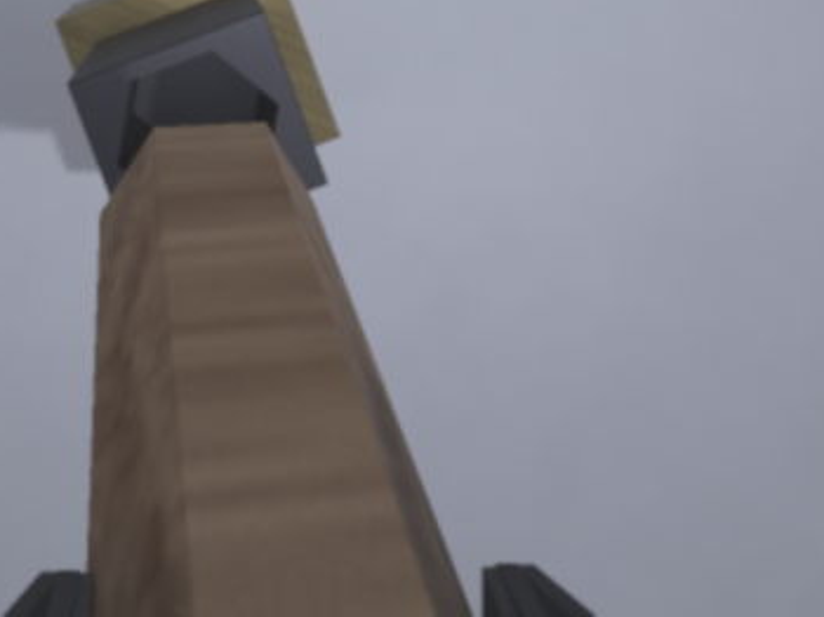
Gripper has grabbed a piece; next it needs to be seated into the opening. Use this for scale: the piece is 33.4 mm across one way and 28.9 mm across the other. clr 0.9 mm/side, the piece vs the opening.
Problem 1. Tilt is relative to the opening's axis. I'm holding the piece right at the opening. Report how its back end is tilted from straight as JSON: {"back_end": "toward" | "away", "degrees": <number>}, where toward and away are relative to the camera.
{"back_end": "away", "degrees": 15}
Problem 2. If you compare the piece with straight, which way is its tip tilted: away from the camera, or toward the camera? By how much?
Toward the camera, 15 degrees
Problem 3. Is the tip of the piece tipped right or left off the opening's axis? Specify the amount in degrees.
Left, 6 degrees
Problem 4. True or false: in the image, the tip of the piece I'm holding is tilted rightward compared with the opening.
False
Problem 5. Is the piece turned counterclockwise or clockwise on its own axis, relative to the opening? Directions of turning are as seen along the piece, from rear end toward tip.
Clockwise
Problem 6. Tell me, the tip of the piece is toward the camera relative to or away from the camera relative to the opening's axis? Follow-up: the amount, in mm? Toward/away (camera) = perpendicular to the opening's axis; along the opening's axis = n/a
Toward, 0.6 mm
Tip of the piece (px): (208, 207)
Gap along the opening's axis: 37.0 mm
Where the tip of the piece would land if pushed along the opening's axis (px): (206, 131)
